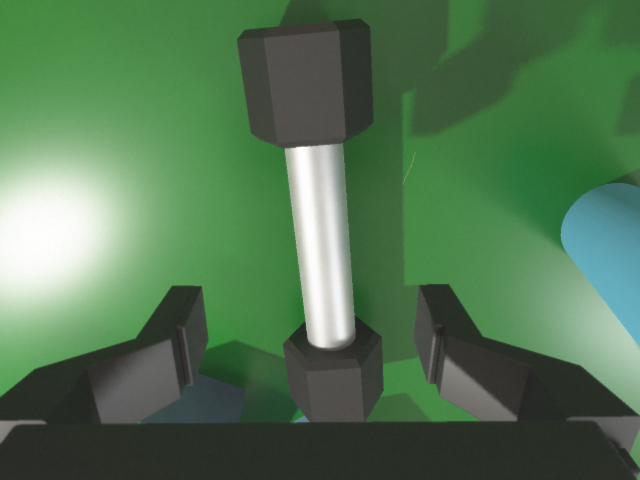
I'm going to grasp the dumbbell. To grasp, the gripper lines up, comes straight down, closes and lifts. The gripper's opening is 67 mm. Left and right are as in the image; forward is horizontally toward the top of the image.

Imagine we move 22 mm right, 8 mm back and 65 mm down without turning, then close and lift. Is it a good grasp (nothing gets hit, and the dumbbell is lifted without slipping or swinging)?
Yes

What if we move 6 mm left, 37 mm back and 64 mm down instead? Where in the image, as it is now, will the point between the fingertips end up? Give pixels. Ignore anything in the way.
(300, 301)

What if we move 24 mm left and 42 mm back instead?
(246, 411)

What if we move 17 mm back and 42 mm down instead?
(312, 289)

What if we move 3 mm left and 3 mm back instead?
(301, 320)

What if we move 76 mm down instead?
(312, 220)

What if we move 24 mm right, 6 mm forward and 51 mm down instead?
(371, 231)

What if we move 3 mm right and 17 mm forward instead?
(318, 266)
